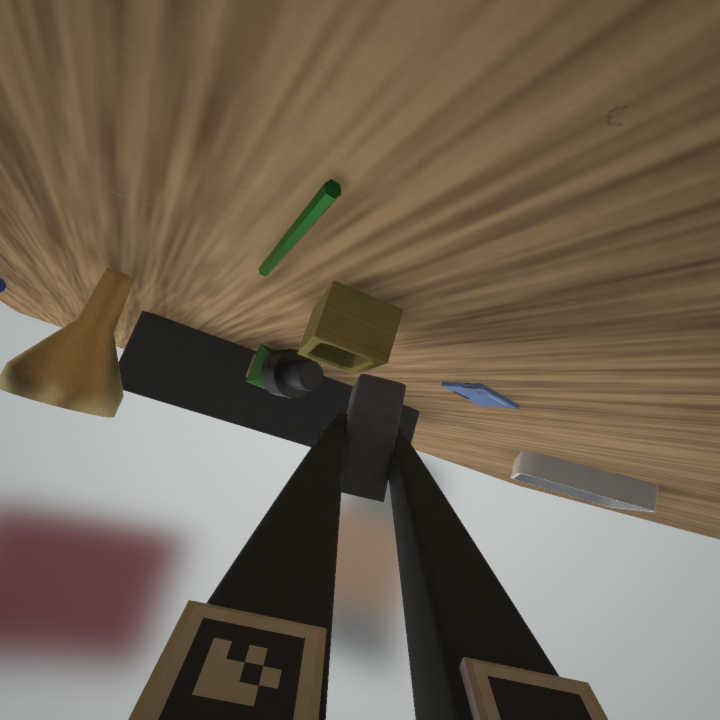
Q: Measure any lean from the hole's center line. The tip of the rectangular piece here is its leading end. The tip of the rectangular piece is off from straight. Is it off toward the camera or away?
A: away
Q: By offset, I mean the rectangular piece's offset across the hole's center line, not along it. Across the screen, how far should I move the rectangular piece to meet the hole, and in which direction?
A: 15.5 mm to the left
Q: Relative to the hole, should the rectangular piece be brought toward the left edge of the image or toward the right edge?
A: It should be brought toward the left edge.
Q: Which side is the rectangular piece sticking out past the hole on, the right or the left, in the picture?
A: right
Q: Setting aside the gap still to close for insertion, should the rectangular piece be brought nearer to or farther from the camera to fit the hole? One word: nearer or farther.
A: nearer
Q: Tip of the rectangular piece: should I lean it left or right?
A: Right.
